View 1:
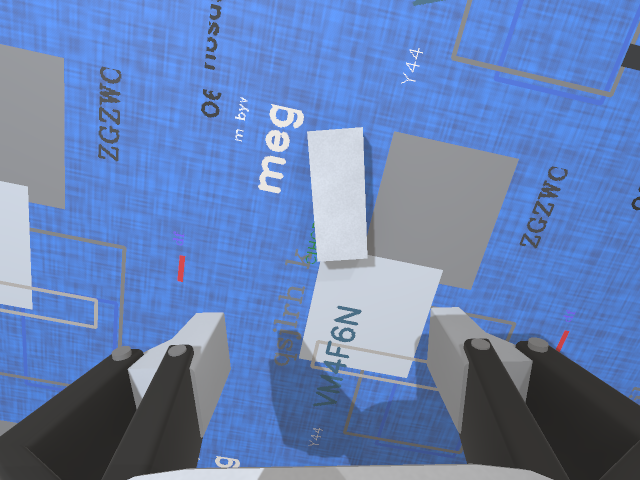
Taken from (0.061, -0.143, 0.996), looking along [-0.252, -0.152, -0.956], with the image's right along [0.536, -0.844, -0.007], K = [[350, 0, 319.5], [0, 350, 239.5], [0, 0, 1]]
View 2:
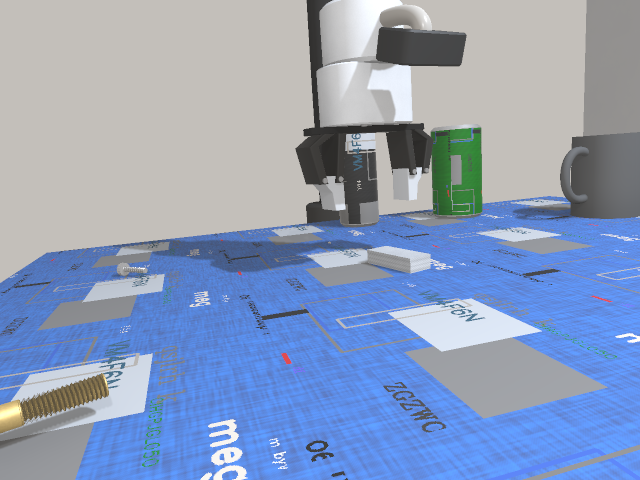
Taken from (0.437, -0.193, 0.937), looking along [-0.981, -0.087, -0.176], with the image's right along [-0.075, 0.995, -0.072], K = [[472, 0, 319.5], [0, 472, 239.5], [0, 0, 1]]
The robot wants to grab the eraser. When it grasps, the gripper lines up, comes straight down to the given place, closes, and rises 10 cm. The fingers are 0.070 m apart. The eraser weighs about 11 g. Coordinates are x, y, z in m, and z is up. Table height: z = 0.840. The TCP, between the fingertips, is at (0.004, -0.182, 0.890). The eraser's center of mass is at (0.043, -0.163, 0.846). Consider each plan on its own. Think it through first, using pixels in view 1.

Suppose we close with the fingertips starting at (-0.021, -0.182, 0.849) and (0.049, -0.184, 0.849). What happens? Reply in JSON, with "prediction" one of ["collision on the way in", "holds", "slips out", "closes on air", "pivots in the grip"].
Open fingertips: (298, 330) and (387, 211)
Their height above the table: 0.009 m
Way in: clear.
The fingers overlap it by 0.003 m from their tips.
They meet a corner or a slope.
That's too steep for friction to hold.
Answer: {"prediction": "slips out"}

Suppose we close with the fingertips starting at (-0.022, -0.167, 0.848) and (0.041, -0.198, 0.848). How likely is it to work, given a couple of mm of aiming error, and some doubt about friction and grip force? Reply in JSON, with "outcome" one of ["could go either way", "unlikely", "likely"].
Open fingertips: (270, 315) and (401, 242)
Their height above the table: 0.008 m
Way in: clear.
The fingers overlap it by 0.004 m from their tips.
They meet a corner or a slope.
That's too steep for friction to hold.
Answer: {"outcome": "unlikely"}

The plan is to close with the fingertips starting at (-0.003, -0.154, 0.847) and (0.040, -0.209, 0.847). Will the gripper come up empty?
Open fingertips: (265, 269) and (419, 256)
Their height above the table: 0.007 m
Way in: clear.
The fingers overlap it by 0.005 m from their tips.
Width at the pads: 0.021 m
Once gripped, the pads press on it head-on.
Weight: about 11 g
Center of mass: (338, 195), 0.024 m horizontally from the middle of where it's gripped
The pads can hold that.
Answer: No.

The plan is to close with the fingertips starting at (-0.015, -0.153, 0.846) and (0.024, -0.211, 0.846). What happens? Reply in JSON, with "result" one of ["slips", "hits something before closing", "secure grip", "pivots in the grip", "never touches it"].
Open fingertips: (251, 288) and (401, 284)
Their height above the table: 0.006 m
Way in: clear.
Between the pads: nothing. They close 0.003 m to the side of it.
Answer: {"result": "never touches it"}

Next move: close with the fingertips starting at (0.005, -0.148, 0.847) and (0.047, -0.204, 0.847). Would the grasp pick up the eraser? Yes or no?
Open fingertips: (262, 249) and (419, 238)
Their height above the table: 0.007 m
Way in: clear.
The fingers overlap it by 0.005 m from their tips.
Width at the pads: 0.021 m
Once gripped, the pads press on it head-on.
Weight: about 11 g
Center of mass: (338, 195), 0.020 m horizontally from the middle of where it's gripped
The pads can hold that.
Answer: Yes
